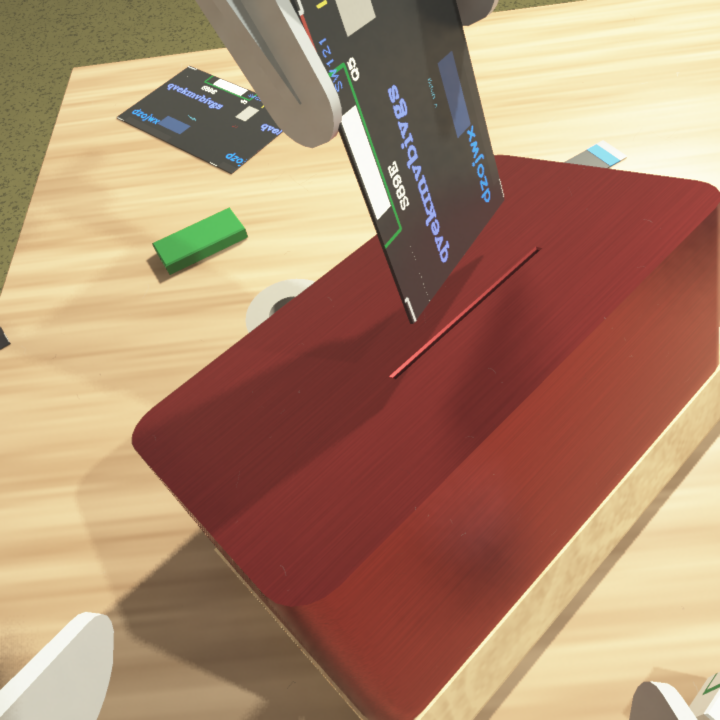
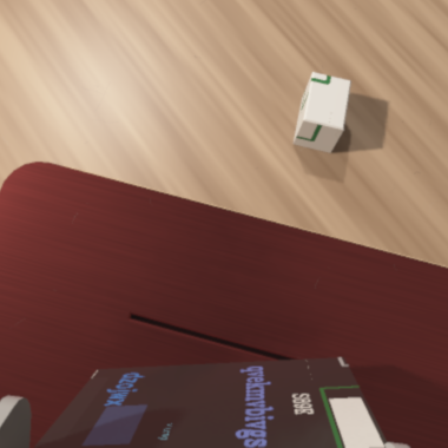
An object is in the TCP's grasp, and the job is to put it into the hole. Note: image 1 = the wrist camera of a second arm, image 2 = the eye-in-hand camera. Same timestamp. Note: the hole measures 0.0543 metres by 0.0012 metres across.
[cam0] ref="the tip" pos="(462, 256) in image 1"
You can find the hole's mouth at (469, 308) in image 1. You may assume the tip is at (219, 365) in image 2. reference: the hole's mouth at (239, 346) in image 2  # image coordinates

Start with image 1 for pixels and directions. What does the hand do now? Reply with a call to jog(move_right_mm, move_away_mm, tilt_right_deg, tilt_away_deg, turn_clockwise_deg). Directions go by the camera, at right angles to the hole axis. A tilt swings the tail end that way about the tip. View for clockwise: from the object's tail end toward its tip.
jog(-1.7, -4.7, 1, -4, 19)
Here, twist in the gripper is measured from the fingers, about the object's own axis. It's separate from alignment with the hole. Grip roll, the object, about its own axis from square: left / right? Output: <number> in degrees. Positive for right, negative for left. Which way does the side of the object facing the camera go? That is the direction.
10.0
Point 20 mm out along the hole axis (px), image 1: (450, 241)
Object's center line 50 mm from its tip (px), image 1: (399, 43)
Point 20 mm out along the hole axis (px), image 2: (242, 367)
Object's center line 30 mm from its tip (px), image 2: (209, 415)
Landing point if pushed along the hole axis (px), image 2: (219, 352)
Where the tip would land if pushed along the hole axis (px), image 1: (473, 296)
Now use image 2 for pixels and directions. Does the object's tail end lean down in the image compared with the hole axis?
Yes
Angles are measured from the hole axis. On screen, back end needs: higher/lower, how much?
Higher, 3.0°
